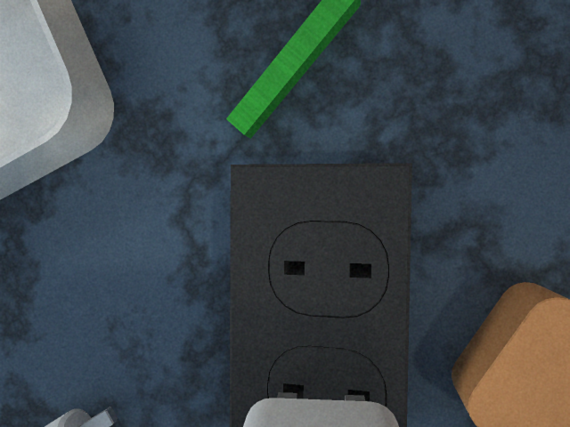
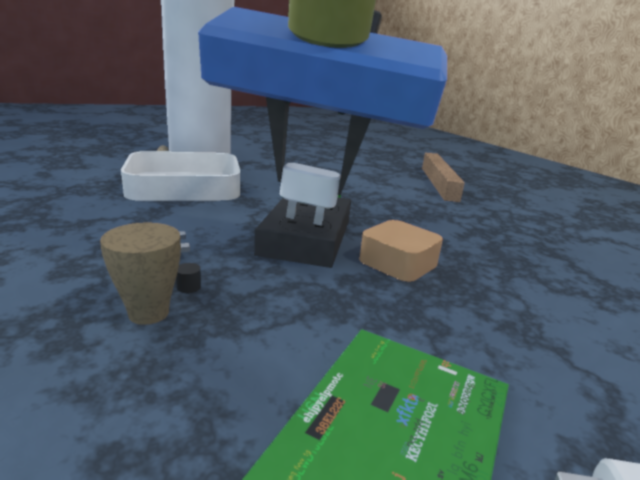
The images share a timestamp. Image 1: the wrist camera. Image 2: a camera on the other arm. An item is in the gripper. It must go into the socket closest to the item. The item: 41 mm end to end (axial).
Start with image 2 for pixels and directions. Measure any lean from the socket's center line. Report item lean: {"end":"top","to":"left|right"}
{"end":"top","to":"right"}
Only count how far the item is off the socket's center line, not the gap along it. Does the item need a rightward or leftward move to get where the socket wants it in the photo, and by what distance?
Rightward, 1.4 mm
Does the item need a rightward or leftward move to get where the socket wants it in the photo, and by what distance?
Rightward, 1.4 mm
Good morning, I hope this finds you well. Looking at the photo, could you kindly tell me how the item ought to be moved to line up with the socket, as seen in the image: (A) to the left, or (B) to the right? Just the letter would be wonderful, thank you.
B
